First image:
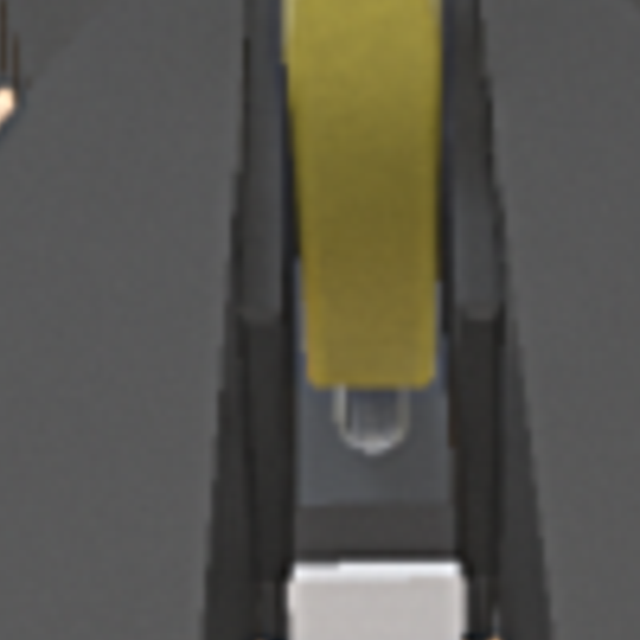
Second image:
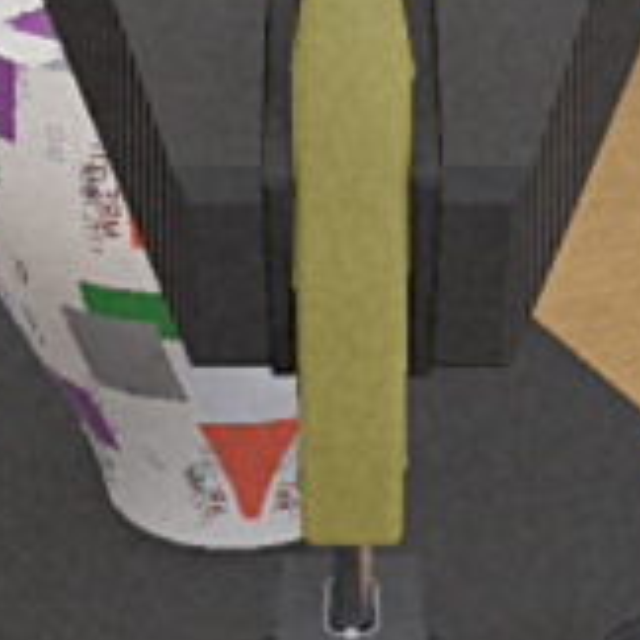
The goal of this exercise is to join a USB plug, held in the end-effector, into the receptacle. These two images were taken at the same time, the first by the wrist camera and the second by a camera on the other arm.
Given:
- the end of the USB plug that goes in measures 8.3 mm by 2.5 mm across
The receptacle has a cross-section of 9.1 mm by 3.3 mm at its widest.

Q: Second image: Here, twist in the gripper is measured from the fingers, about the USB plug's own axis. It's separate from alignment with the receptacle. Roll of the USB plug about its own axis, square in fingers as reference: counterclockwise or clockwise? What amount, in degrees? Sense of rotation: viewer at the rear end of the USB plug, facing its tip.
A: 0 degrees
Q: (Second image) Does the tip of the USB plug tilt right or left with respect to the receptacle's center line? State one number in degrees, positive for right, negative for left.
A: 0
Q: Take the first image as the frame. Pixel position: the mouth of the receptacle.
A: (371, 374)
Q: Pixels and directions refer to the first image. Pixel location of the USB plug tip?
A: (371, 372)
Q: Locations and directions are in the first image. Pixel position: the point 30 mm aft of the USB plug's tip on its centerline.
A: (364, 66)
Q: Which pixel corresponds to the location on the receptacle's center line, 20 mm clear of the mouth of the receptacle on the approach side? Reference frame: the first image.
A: (367, 184)
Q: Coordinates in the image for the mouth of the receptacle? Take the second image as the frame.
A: (351, 605)
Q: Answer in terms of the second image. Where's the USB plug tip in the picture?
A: (351, 603)
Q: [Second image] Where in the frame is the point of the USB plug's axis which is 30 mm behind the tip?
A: (351, 176)
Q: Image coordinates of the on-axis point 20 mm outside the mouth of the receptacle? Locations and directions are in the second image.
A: (351, 335)
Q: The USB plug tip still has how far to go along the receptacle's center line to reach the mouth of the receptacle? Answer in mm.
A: 0.2 mm
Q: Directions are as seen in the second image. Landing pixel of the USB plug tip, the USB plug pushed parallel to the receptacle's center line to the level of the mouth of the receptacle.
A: (351, 605)
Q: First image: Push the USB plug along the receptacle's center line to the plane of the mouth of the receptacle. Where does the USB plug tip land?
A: (371, 373)
